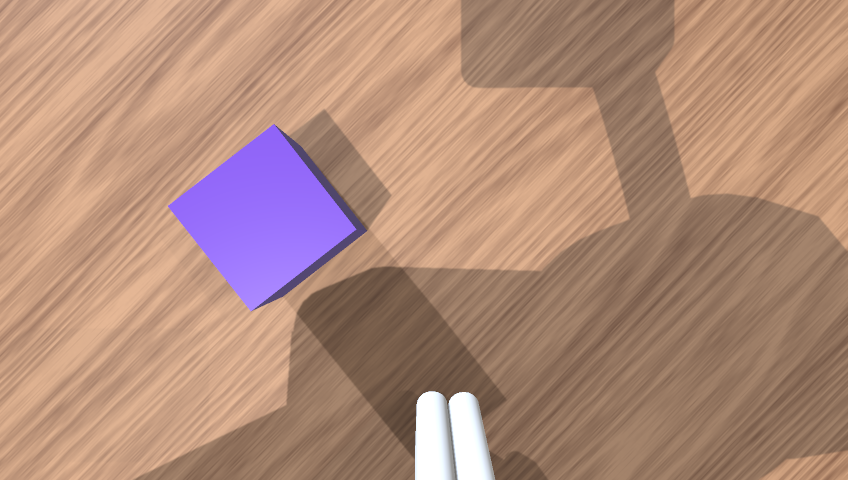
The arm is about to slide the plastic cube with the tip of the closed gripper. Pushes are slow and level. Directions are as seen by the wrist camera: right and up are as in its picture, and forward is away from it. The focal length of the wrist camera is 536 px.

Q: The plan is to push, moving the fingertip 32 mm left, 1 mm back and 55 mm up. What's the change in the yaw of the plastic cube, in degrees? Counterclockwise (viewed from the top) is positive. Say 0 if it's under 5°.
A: 46

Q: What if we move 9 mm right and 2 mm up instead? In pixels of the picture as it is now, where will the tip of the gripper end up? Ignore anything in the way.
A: [483, 418]

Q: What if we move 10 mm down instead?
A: [446, 469]
